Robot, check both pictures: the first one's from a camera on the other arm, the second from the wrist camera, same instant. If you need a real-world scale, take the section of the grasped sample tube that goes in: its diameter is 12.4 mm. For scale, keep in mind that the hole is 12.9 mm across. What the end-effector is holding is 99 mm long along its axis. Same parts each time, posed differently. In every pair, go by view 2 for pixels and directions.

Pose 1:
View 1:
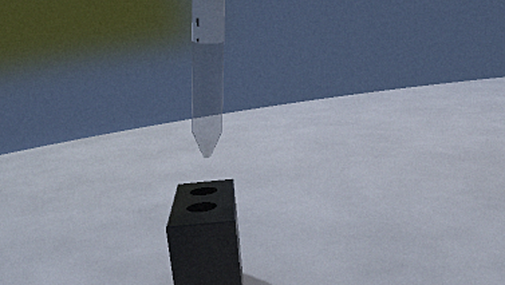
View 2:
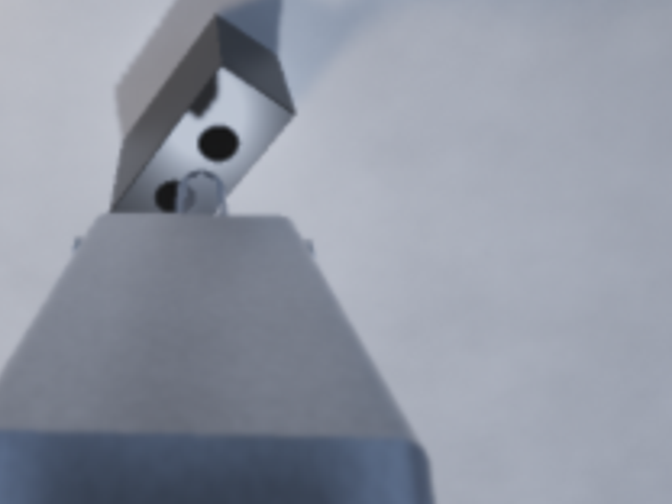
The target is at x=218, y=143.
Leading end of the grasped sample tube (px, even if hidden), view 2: x=201, y=178

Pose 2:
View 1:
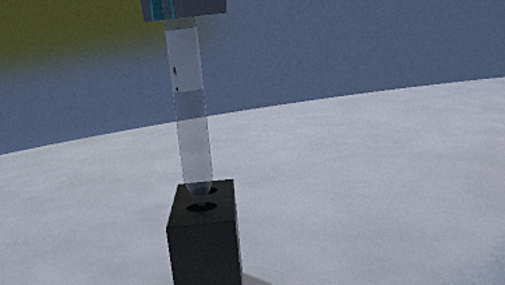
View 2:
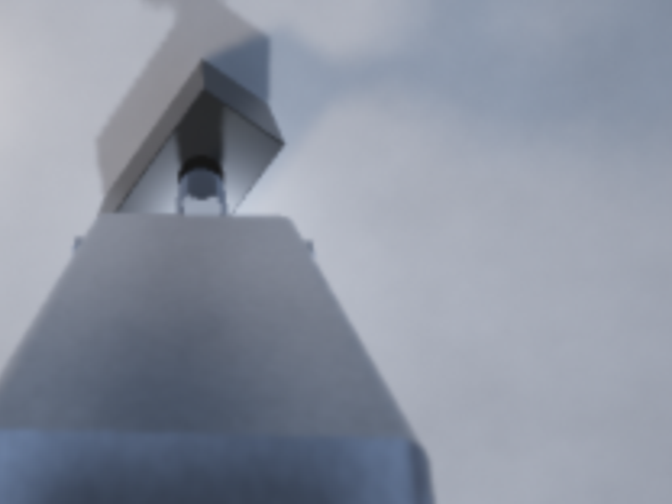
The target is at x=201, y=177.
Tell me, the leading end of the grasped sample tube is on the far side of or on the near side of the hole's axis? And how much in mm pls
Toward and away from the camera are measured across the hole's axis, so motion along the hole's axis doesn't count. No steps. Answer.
0.0 mm
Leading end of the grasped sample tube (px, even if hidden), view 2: x=201, y=178

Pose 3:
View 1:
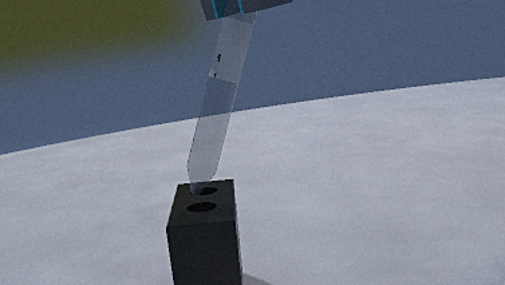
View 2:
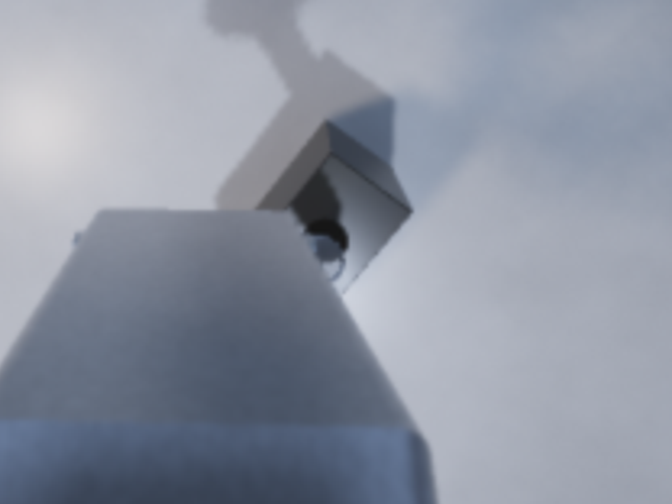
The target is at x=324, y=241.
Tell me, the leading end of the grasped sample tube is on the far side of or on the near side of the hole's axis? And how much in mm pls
Far side, 0.9 mm
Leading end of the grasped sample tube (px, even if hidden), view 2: x=333, y=251

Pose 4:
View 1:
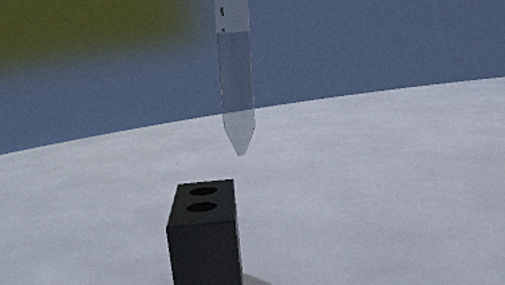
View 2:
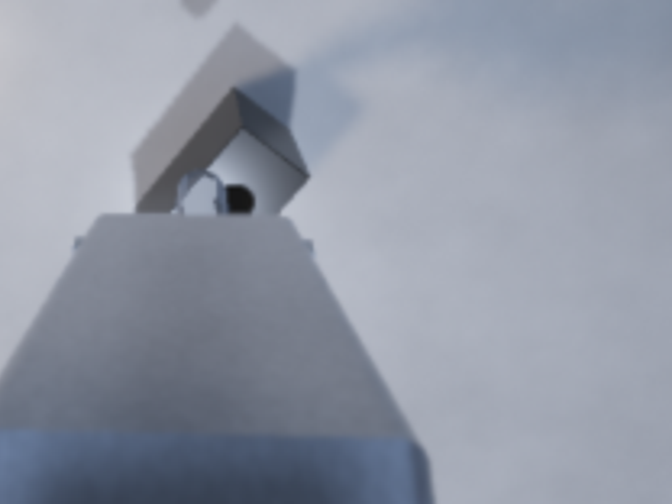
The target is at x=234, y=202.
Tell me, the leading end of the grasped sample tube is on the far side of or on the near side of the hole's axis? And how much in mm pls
Near side, 17.5 mm
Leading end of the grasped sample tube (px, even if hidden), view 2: x=201, y=178

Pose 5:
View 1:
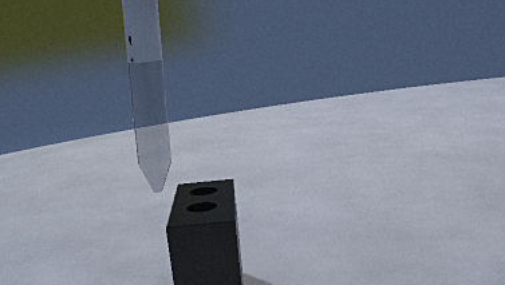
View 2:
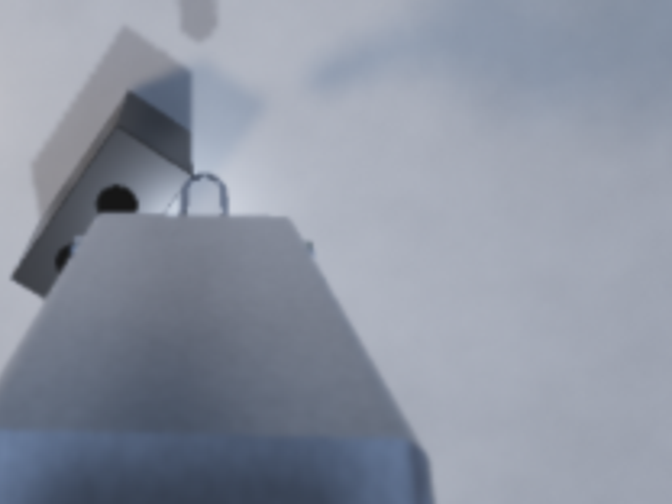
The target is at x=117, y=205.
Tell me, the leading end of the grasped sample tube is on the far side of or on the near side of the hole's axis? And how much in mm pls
Near side, 15.0 mm
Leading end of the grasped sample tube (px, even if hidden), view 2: x=204, y=182
